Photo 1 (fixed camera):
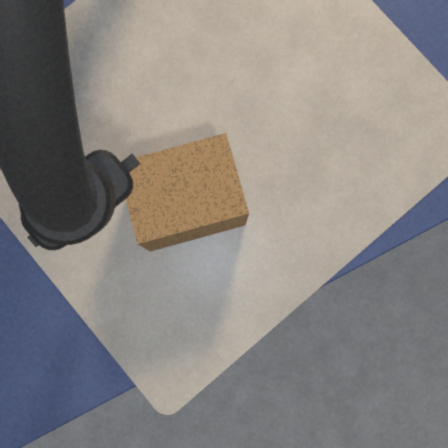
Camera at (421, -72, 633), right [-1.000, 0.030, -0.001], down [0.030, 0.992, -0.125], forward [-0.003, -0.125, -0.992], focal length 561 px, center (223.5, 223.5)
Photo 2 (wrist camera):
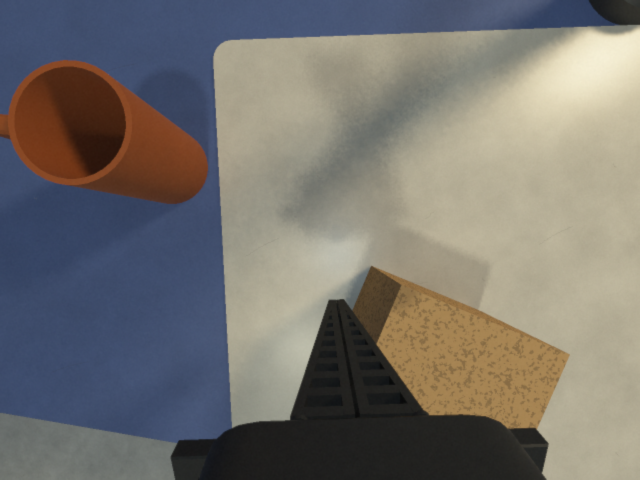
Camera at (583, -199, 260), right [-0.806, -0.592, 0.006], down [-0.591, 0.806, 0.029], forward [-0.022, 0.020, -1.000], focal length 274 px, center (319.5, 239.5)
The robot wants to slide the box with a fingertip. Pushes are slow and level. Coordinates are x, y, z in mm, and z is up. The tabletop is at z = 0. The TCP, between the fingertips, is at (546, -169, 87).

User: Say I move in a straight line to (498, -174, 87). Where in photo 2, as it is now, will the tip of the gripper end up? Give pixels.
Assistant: (401, 342)

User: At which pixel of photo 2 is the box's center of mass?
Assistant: (427, 348)

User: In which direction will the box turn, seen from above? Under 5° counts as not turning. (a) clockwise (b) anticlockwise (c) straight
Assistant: c
